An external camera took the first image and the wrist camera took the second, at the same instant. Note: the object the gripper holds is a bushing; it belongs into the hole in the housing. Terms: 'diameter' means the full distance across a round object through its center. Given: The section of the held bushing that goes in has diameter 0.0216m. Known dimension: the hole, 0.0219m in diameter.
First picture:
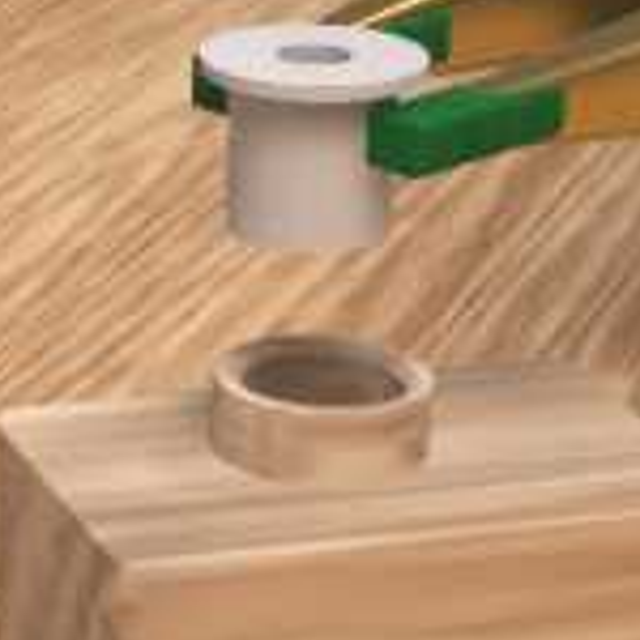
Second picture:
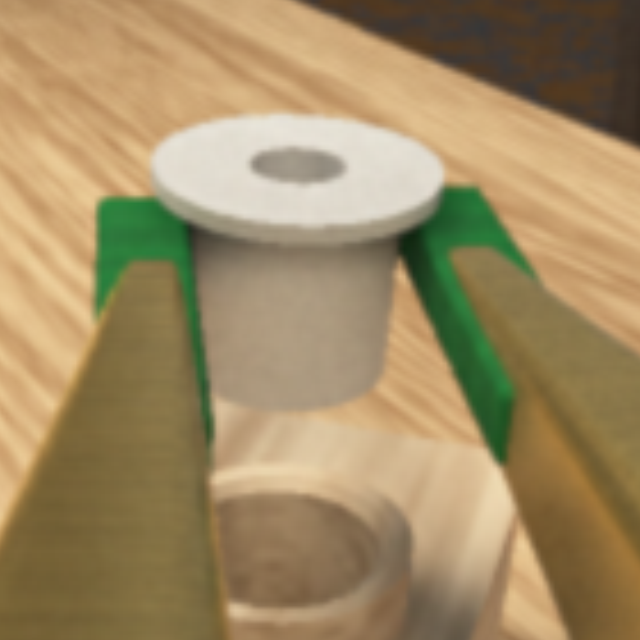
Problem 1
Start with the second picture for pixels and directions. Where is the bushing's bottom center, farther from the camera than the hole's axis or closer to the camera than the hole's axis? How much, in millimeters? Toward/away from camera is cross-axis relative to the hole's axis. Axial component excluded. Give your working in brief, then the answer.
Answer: The second picture: bottom at [282, 358], hole at [278, 537]
The first picture: bottom at [309, 226], hole at [323, 373]
Let g be the gap along the axis, d the offset away from the second picture's camera, and s the offset to the right in the second picture
s ≈ -0.7 mm
In the second picture it looks 19.5 mm out along the axis: 0.78 g + 0.63 d = 19.5
In the first picture it looks 18.8 mm out along the axis: 0.94 g - 0.23 d + 0.27 s = 18.8
Solving: g = 21.3 mm, d = 4.6 mm
Answer: Farther, 4.6 mm
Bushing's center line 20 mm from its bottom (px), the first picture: [313, 75]
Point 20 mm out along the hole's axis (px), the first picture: [331, 229]
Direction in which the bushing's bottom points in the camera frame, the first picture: [-0.04, 0.92, 0.39]
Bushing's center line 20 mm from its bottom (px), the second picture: [296, 190]
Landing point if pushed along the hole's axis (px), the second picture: [273, 514]
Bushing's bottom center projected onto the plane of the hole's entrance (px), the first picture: [300, 381]
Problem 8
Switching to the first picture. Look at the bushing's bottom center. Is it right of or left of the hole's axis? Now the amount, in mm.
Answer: Left, 2.9 mm
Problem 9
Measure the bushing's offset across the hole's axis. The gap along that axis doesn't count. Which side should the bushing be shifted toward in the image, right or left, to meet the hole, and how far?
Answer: Right, 2.9 mm
